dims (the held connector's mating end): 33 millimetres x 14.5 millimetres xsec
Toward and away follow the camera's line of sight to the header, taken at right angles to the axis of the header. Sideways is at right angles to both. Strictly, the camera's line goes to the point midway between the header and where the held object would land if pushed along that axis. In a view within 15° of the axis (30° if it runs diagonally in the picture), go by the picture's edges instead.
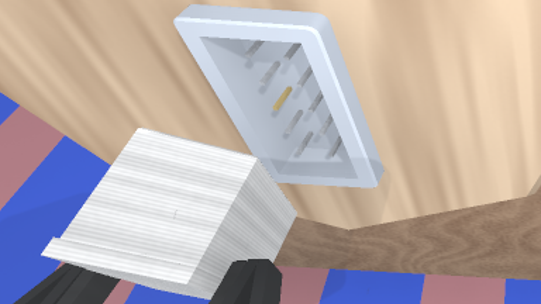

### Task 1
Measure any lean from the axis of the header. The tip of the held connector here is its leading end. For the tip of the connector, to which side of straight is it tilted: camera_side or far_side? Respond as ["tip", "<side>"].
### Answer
["tip", "camera_side"]

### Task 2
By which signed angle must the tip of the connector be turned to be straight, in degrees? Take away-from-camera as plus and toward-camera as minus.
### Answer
+18°

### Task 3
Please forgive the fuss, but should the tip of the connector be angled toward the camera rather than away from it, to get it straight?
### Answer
No

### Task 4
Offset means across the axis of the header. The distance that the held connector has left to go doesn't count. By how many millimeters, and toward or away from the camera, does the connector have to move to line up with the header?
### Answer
5.3 mm toward the camera.

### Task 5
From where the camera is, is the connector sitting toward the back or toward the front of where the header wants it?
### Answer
back

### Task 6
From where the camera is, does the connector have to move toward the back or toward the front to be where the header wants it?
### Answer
front

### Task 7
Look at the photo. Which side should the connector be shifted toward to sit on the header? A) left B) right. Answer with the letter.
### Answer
B
